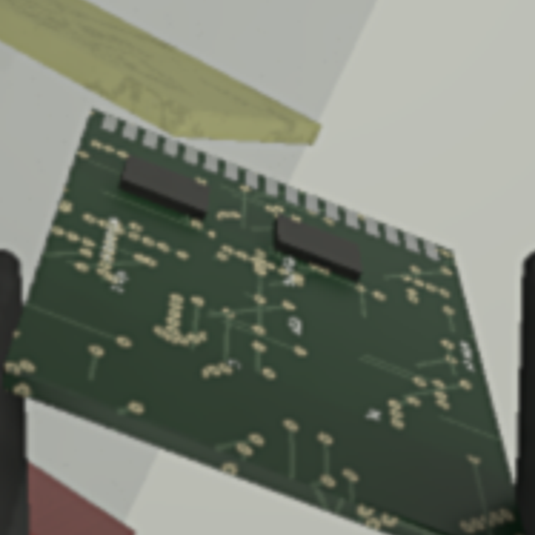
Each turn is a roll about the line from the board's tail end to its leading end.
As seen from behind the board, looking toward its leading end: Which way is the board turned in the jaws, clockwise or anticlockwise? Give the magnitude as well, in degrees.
clockwise, 23°
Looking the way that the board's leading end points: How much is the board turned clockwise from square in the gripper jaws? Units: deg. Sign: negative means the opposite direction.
23
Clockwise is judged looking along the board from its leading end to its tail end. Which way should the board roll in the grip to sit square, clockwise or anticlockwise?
clockwise
